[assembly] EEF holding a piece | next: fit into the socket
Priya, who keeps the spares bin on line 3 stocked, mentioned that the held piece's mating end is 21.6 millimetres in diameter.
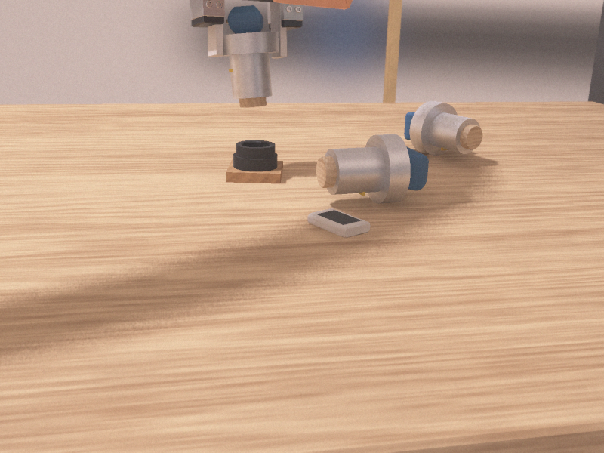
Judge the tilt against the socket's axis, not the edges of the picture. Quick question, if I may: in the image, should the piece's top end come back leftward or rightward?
It should come back 5.0° rightward.
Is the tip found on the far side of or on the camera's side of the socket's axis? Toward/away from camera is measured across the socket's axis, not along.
far side
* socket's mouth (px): [255, 144]
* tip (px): [253, 106]
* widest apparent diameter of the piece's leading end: 25 px
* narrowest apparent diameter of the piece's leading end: 1 px
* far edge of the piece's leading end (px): [253, 106]
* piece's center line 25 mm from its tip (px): [250, 74]
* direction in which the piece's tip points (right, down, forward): [0.07, 0.97, 0.21]
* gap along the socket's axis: 27 mm
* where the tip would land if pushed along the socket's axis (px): [253, 139]
